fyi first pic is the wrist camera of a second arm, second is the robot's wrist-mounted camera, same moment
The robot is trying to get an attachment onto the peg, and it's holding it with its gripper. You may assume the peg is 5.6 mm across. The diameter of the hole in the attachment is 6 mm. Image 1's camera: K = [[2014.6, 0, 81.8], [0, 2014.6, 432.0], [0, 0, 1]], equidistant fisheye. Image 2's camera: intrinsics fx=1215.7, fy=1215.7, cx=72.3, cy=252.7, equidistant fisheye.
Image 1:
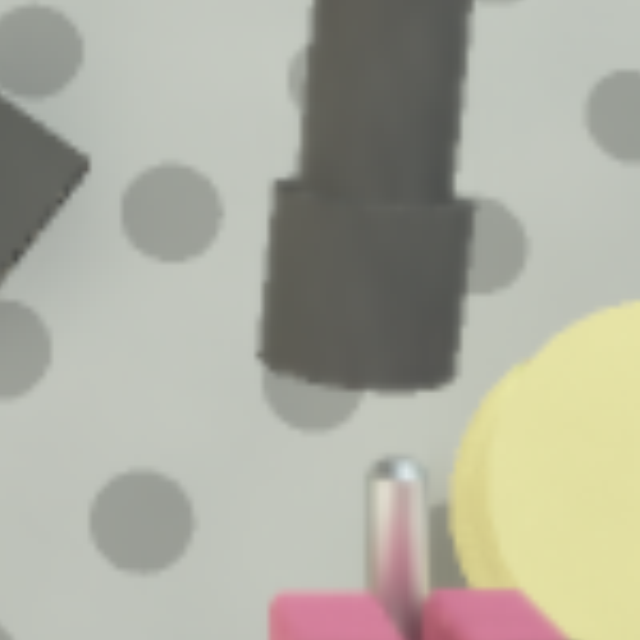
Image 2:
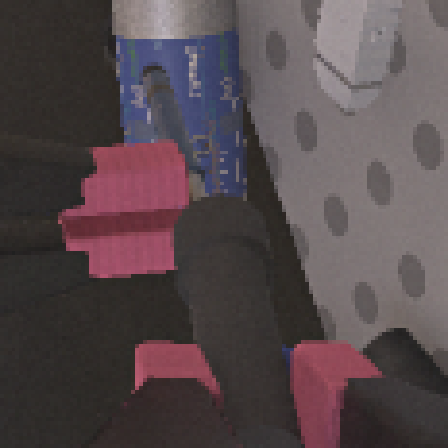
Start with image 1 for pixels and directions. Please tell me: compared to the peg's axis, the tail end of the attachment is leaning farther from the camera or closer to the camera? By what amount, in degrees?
closer, 2 deg
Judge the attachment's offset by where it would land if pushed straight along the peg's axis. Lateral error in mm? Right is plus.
-4 mm
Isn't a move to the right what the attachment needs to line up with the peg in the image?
Yes
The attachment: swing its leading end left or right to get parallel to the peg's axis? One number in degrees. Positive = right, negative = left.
6
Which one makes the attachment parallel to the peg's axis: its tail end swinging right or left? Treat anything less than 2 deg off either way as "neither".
left
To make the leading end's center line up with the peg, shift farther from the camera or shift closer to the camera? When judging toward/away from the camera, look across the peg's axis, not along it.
closer
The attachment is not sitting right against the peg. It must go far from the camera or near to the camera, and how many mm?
Near to the camera, by 1 mm.
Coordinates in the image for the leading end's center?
[356, 367]
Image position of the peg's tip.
[397, 459]
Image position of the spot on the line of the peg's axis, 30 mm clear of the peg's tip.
[398, 106]
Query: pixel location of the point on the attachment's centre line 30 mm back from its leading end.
[391, 16]
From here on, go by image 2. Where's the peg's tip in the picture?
[205, 238]
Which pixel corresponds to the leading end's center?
[219, 236]
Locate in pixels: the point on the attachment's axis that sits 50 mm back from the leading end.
[246, 397]
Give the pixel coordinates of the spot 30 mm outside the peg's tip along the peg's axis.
[227, 307]
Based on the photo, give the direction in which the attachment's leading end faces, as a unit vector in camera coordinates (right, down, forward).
[0.03, -0.47, 0.88]
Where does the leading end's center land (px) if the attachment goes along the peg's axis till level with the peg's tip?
[214, 220]
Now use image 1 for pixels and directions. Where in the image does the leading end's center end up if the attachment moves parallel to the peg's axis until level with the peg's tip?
[355, 455]
